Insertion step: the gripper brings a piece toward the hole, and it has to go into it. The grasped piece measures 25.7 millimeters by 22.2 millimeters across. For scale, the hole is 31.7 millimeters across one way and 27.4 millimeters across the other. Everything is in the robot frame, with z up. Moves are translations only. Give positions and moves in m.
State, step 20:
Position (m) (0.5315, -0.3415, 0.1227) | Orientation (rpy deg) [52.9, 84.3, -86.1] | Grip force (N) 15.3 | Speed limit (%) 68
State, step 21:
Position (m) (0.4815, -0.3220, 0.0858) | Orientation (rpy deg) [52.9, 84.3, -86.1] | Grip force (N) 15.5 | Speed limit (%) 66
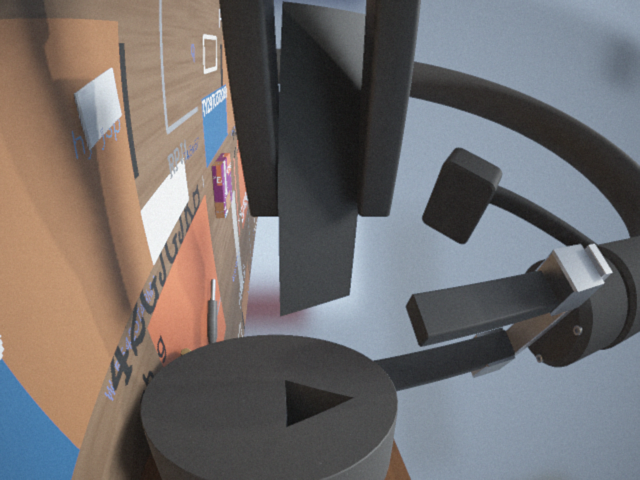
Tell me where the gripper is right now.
(0.4815, -0.3220, 0.0858)

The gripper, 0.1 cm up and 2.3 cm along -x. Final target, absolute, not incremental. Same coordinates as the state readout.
(0.4585, -0.3220, 0.0868)
